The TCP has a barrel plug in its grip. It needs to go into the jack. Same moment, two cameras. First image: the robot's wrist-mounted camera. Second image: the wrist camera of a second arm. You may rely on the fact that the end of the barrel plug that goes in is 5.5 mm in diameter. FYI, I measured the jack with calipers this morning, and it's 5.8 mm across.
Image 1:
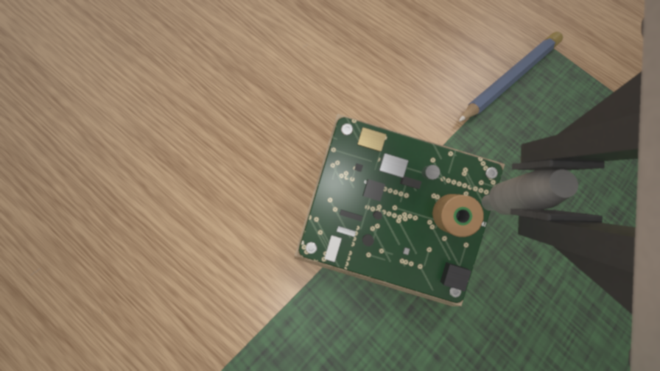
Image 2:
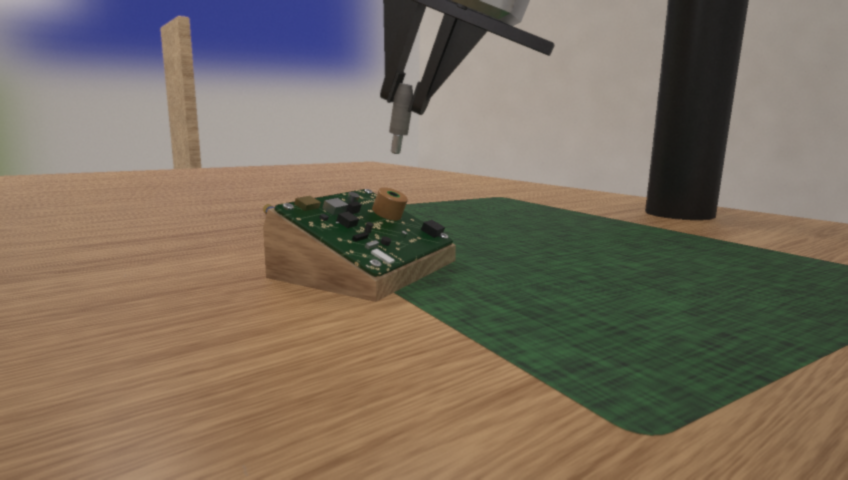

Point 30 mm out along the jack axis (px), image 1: [500, 225]
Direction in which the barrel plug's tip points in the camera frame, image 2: [-0.17, 0.92, 0.36]
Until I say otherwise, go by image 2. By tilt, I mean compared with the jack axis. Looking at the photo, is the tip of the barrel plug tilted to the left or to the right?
To the right.
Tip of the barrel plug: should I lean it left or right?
Left.
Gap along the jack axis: 22.2 mm
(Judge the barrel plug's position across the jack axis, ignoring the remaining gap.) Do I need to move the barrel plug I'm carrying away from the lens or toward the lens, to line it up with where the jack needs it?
I need to move it toward the lens.
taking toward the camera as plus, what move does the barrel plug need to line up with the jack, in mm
+1.2 mm
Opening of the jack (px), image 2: [393, 194]
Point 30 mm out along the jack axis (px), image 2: [411, 144]
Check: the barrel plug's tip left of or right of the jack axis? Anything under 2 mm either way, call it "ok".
Left
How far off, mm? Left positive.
6.7 mm
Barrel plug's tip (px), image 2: [395, 153]
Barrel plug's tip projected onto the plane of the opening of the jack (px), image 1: [462, 199]
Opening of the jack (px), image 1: [462, 216]
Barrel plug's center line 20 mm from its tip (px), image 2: [401, 116]
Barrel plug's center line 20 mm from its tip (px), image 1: [522, 194]
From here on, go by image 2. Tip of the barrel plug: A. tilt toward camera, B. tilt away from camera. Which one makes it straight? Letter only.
B
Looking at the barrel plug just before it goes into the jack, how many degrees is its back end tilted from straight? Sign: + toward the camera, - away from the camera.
-2°
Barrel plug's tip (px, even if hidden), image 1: [488, 203]
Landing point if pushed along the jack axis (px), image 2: [382, 189]
